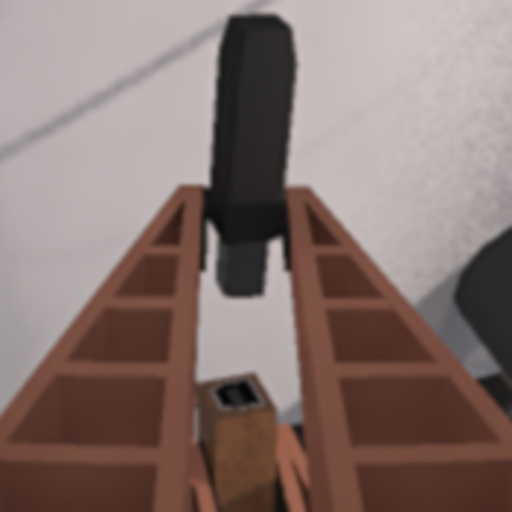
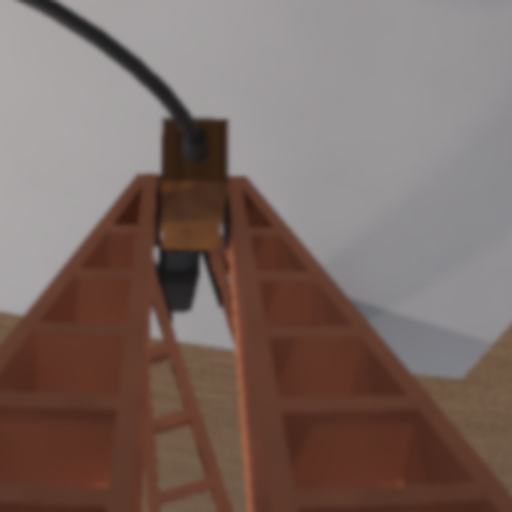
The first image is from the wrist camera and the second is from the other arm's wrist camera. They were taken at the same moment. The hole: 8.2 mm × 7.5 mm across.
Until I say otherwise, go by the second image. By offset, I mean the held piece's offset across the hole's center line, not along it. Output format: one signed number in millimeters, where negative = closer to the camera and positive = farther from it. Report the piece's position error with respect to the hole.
3

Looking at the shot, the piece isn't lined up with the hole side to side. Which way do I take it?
Right

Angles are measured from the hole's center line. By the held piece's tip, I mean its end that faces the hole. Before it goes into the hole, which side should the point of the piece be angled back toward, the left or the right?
It should be angled back toward the left.

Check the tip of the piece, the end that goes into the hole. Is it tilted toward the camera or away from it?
Away from it

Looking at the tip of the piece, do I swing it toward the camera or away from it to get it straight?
Toward

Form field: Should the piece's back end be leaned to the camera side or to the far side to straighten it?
The back end should be leaned 3° to the far side.
